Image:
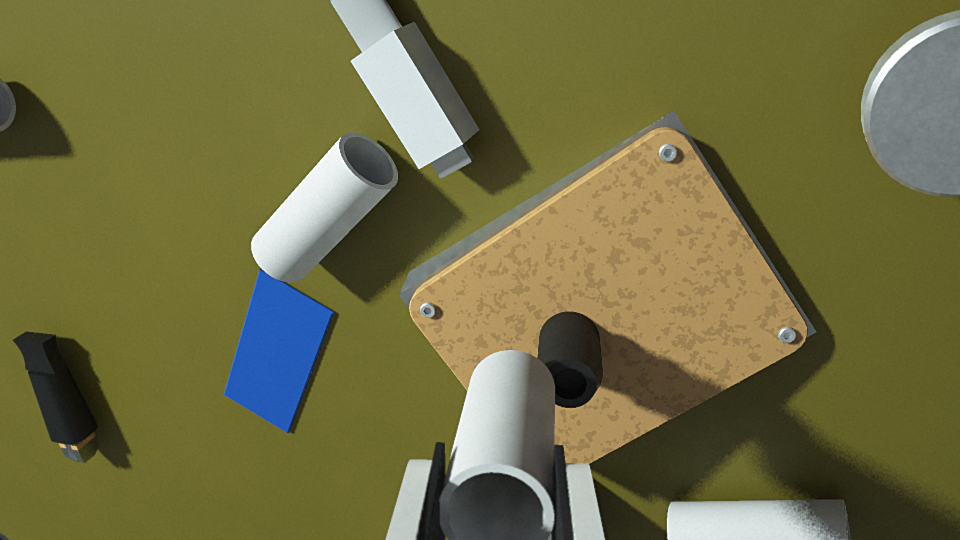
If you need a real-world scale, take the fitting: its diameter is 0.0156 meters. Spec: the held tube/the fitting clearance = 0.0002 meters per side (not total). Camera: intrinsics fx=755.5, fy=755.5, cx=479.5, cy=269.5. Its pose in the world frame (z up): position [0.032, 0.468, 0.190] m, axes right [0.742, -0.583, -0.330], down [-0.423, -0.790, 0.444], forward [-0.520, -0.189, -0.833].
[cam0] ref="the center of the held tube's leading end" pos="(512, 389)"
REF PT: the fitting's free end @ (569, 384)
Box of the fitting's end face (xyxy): [542, 359, 596, 408]
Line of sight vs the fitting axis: 26.5 degrees
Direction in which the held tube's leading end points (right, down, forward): [0.10, -0.29, 0.95]
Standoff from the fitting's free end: 3.3 mm
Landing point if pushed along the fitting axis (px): (513, 382)

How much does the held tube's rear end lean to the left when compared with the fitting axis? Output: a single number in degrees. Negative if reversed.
-0.7

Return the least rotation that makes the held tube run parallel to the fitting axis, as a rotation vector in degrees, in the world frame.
[1, -1, 0]

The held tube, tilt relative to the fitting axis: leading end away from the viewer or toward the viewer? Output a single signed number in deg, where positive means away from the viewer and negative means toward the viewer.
1.3

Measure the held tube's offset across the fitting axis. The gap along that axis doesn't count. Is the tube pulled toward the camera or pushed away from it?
pushed
